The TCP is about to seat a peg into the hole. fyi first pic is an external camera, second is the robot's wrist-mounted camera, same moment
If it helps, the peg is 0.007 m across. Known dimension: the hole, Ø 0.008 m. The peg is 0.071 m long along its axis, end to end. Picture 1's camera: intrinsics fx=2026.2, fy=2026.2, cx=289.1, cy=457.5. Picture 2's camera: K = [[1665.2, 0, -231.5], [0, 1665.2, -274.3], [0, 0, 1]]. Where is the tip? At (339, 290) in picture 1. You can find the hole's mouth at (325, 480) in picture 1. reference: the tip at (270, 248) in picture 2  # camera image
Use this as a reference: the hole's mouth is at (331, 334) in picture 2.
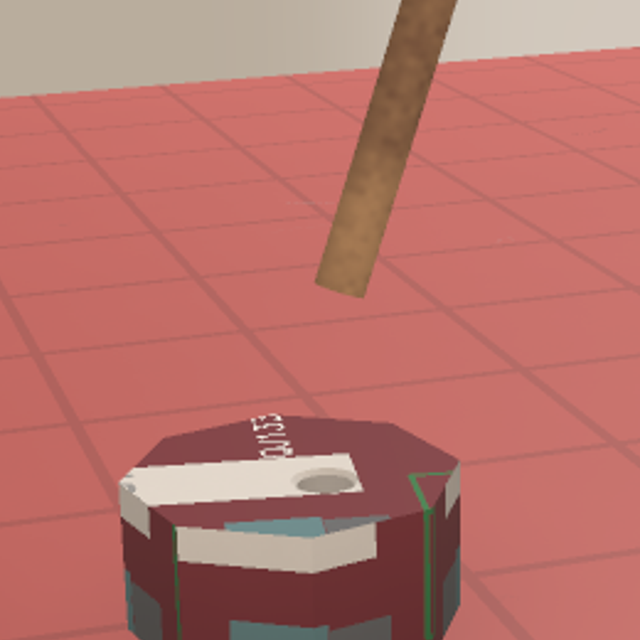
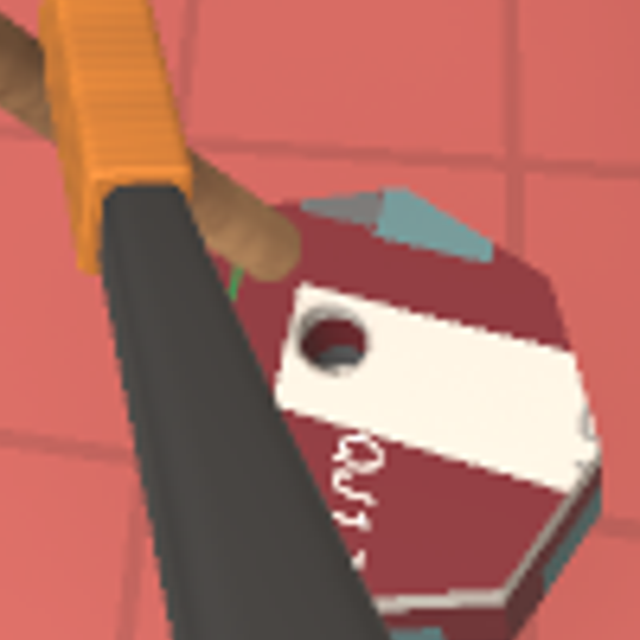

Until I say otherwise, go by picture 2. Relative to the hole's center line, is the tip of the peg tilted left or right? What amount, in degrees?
Right, 21°
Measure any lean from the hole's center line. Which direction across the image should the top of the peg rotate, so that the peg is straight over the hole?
Right
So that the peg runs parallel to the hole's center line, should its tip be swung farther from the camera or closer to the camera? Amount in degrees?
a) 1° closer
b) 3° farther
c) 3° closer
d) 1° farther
b
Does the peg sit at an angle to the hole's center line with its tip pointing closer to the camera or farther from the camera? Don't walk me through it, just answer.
Closer
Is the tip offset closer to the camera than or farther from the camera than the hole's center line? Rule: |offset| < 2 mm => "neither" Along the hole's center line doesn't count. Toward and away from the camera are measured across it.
neither
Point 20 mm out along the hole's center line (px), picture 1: (321, 342)
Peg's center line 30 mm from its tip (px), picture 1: (406, 73)
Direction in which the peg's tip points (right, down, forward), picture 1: [-0.29, 0.94, 0.17]
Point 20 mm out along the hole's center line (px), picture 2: (310, 262)
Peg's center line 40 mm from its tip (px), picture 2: (50, 95)
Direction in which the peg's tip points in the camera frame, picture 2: [0.67, 0.52, 0.54]
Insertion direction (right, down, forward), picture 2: [0.35, 0.64, 0.69]
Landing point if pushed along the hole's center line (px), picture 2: (303, 344)
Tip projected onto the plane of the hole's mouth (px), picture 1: (342, 473)
